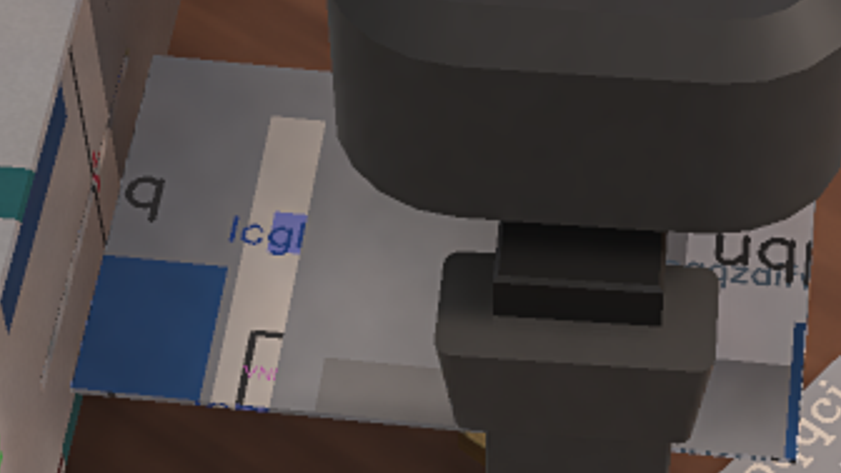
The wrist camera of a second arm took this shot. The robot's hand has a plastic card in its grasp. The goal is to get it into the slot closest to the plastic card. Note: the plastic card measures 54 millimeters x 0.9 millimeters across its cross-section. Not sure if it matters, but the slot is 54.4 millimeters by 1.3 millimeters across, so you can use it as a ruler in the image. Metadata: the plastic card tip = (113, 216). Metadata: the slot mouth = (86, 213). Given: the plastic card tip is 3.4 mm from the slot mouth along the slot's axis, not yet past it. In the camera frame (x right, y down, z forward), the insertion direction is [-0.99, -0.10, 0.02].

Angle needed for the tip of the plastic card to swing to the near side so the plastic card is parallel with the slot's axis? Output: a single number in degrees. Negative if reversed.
0
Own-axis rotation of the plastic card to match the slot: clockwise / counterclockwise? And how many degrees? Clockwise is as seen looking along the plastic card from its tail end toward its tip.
0°
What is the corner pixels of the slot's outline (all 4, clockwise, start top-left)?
(125, 54), (127, 62), (44, 384), (42, 377)
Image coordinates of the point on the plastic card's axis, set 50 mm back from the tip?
(517, 256)
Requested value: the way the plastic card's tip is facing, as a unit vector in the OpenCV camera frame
[-0.99, -0.10, 0.02]
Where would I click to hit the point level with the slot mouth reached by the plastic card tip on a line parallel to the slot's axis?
(86, 214)
